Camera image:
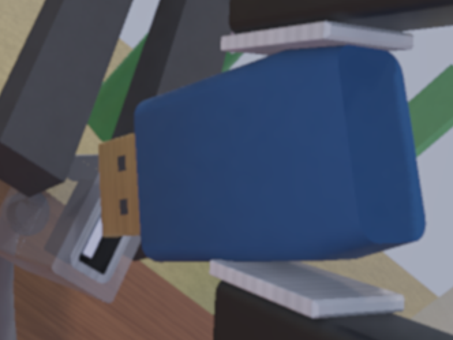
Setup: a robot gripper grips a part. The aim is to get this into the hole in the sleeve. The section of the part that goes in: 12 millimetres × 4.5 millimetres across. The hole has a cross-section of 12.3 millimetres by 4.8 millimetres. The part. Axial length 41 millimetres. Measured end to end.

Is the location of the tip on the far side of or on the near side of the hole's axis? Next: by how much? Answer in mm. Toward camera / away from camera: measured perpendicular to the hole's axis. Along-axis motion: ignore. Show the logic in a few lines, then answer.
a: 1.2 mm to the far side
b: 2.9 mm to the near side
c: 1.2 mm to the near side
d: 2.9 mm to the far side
Tip at (113, 189), hole at (110, 227)
Gap along the axis ≈ 5.1 mm
Pushed straight in, it lands at (96, 188)
Its miss has a component of 18.7 px to the near side
Scale that way ≈ 6.43 px/mm
Offset = 18.7 / 6.43 = 2.9 mm
=> b
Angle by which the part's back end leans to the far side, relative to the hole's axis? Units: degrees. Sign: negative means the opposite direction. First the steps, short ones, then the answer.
Tip at (113, 189)
30 mm back along its center line: (283, 159)
If it were straight, that would be at (269, 201)
The difference has a component of 12.7 px to the far side
At about 8.53 px/mm, that's 12.7 / 8.53 = 1.5 mm
Its back end leans asin(1.5 / 30) = 3° that way, so its tip points to the near side
=> +3
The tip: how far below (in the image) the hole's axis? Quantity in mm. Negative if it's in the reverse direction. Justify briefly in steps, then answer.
Tip at (113, 189), hole at (110, 227)
Gap along the axis ≈ 5.1 mm
Pushed straight in, it lands at (96, 188)
Its miss has a component of 36.6 px toward the top of the picture
Scale that way ≈ 7.37 px/mm
Offset = 36.6 / 7.37 = 5.0 mm
=> -5.0
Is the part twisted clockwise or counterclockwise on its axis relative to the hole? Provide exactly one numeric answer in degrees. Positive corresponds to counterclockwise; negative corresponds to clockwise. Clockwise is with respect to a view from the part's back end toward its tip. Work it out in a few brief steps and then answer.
Across its tip, its midline runs from (111, 144) to (115, 236)
Matched to the hole, that would run from (129, 150) to (96, 231)
So it's rolled about 28° counterclockwise
=> +28
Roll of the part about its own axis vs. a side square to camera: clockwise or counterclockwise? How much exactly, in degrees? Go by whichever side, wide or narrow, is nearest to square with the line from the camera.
Clockwise, 9 deg
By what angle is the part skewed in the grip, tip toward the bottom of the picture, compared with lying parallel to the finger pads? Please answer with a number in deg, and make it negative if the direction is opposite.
+12
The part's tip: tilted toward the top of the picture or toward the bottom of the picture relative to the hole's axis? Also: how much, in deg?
Down, 8 deg
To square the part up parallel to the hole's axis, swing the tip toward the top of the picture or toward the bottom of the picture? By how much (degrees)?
Up, 8 deg
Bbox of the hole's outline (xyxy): [76, 179, 142, 275]
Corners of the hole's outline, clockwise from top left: (116, 179), (142, 196), (104, 275), (76, 259)
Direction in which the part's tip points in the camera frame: [-0.48, 0.23, 0.85]
